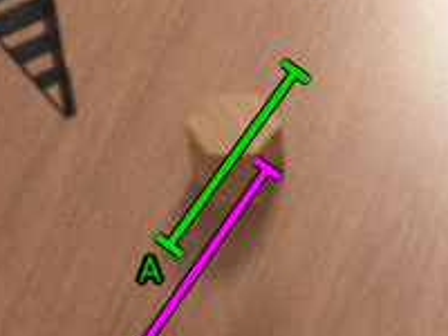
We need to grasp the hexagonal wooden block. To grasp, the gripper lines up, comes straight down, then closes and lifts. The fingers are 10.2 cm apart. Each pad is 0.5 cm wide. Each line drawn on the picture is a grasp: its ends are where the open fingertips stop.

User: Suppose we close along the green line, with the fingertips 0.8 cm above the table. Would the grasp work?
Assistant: Yes.
